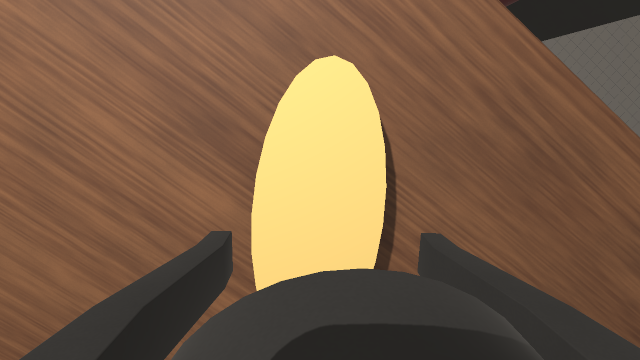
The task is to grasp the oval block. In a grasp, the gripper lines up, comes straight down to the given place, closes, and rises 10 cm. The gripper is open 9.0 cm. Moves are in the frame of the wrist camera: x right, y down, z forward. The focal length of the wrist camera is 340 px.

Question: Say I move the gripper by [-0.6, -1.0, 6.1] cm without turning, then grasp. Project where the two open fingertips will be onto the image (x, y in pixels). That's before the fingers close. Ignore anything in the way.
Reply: [247, 216] and [384, 217]

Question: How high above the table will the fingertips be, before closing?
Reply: 1.5 cm

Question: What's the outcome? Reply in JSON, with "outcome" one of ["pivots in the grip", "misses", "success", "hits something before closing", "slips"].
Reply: {"outcome": "success"}

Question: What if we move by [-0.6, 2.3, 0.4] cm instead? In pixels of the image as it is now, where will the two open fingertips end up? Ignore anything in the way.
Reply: [222, 297] and [404, 298]

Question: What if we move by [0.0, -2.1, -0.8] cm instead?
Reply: [228, 208] and [423, 211]
